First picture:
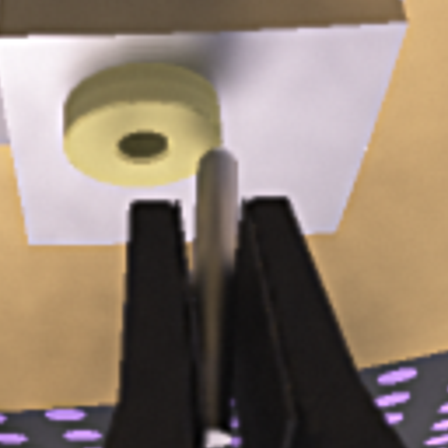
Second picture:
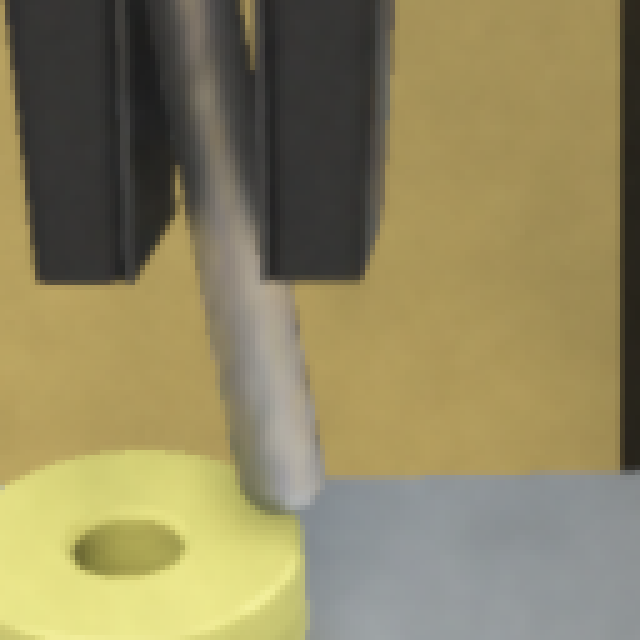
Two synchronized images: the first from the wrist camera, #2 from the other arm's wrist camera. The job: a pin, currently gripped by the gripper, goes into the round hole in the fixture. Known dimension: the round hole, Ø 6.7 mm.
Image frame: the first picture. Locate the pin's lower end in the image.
[218, 152]

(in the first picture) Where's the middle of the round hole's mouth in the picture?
[143, 148]

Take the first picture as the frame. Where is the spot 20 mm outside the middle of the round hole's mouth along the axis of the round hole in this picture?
[149, 285]

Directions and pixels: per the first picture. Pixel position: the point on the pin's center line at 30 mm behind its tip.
[210, 361]

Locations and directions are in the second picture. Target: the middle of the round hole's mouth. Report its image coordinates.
[128, 541]

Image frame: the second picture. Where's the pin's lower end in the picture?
[287, 508]

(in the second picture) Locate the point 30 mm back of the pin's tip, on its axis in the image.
[201, 45]

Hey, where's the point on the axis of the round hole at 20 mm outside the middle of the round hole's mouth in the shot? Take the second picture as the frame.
[103, 249]

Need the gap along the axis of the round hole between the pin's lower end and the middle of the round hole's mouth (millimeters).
1.5 mm

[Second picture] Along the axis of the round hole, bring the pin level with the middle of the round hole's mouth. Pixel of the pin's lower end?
[288, 530]

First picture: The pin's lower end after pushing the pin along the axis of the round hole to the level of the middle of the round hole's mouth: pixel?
[217, 142]

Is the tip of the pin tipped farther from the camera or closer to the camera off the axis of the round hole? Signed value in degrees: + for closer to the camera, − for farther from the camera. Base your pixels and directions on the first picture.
-4.8

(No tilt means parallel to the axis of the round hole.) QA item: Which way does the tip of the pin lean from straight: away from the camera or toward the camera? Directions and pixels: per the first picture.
The tip leans 4.8° away from the camera.

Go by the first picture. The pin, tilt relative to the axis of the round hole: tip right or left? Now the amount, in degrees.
Right, 6.3 deg

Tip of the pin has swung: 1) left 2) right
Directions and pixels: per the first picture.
2

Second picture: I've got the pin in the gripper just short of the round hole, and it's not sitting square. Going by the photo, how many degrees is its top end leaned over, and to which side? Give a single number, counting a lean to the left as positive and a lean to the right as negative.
6.3°
